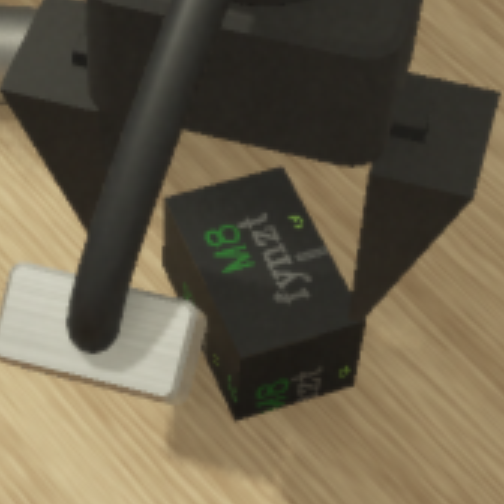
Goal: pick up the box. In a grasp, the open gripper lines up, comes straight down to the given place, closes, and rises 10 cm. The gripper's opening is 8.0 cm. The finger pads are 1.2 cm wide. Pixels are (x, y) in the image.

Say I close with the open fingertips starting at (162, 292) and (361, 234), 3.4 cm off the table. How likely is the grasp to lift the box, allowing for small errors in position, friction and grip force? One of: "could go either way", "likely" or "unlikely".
likely
